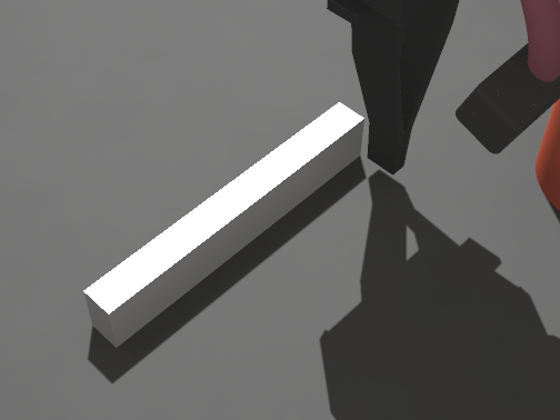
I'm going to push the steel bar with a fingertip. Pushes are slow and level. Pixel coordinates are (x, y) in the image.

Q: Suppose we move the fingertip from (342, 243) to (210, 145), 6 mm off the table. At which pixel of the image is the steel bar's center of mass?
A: (235, 216)

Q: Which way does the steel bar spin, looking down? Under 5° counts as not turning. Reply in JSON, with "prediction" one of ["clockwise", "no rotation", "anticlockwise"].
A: {"prediction": "anticlockwise"}
